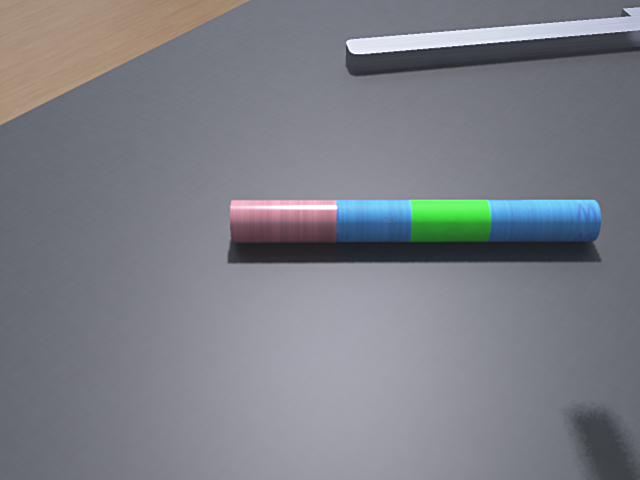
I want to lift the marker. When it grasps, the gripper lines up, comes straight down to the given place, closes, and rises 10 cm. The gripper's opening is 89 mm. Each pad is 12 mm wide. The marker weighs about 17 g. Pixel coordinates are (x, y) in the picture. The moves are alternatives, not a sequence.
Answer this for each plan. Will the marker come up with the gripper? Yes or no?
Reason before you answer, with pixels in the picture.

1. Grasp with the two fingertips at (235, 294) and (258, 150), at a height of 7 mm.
Way in: clear.
The fingers overlap it by 9 mm from their tips.
Width at the pads: 15 mm
Once gripped, the pads press on it head-on.
Weight: about 17 g
Center of mass: (412, 221), 65 mm horizontally from the middle of where it's gripped
The pads can hold that.
Answer: Yes

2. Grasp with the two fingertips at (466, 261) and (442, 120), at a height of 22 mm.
Way in: clear.
Between the pads: nothing. They close 6 mm short of it.
Answer: No

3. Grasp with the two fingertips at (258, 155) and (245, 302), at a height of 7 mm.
Way in: clear.
The fingers overlap it by 9 mm from their tips.
Width at the pads: 15 mm
Once gripped, the pads press on it head-on.
Weight: about 17 g
Center of mass: (412, 221), 62 mm horizontally from the middle of where it's gripped
The pads can hold that.
Answer: Yes

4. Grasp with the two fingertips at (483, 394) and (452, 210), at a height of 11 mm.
Way in: a finger hits the marker at (465, 201).
Answer: No

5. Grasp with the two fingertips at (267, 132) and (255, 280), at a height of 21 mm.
Way in: clear.
Between the pads: nothing. They close 4 mm short of it.
Answer: No
